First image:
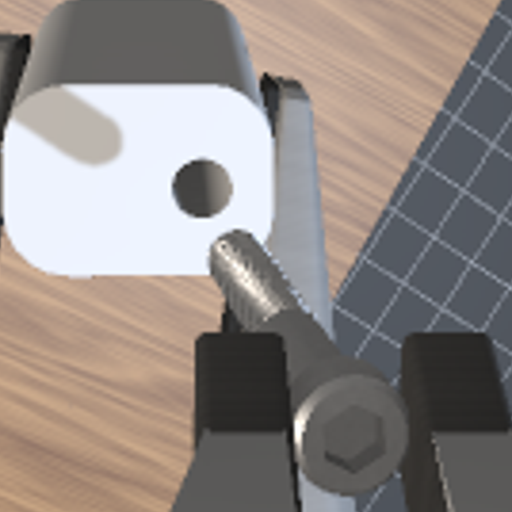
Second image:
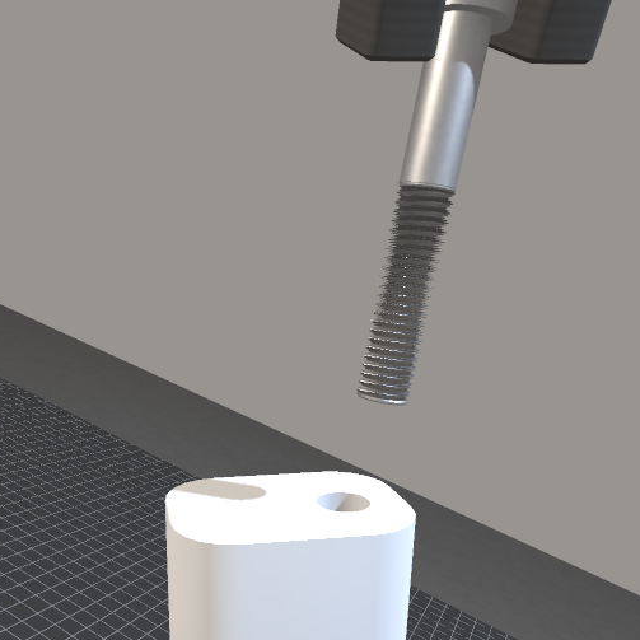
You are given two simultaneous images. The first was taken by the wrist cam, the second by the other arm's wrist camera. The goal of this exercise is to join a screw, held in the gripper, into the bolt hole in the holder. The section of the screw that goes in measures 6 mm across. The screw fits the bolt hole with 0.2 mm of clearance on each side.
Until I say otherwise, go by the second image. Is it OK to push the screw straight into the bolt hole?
Not yet. Swing the screw's back end 8 degrees to the left and 4 degrees toward the viewer, pivoting on its tip. Move the screw 3.8 mm to the left and 1.9 mm away from the viewer. Then slide it straight in.
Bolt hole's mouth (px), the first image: (202, 188)
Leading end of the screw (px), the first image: (236, 257)
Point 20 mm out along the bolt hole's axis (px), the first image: (208, 249)
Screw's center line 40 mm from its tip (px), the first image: (345, 425)
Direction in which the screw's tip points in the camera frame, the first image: [-0.16, -0.07, 0.99]
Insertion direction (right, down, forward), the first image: [0.00, -0.08, 1.00]
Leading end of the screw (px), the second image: (381, 399)
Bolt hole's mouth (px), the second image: (343, 501)
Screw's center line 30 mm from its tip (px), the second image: (443, 110)
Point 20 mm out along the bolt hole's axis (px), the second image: (350, 337)
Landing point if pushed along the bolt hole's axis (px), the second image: (374, 509)
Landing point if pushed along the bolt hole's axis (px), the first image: (229, 216)
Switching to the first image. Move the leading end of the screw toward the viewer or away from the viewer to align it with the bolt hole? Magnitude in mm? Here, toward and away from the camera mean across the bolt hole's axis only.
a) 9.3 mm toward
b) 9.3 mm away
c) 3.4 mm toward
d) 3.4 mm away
c
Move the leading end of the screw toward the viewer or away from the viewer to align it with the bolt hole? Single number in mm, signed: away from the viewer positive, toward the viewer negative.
-3.4
